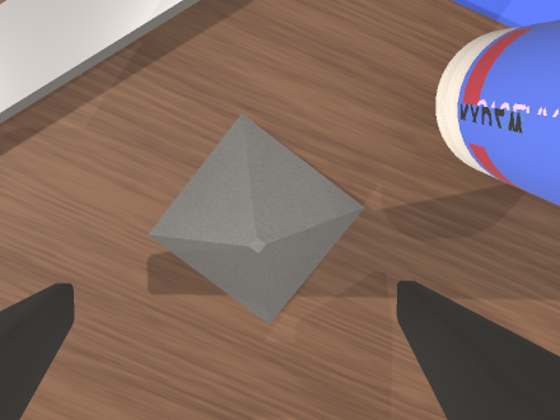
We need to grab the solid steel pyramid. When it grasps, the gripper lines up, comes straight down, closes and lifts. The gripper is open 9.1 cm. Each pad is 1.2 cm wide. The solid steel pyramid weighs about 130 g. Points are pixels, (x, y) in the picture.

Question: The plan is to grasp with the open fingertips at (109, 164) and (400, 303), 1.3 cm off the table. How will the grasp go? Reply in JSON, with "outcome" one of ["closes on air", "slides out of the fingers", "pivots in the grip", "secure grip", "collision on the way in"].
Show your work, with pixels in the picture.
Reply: Way in: clear.
The fingers overlap it by 0.8 cm from their tips.
They meet a corner or a slope.
That's too steep for friction to hold.
Answer: {"outcome": "slides out of the fingers"}
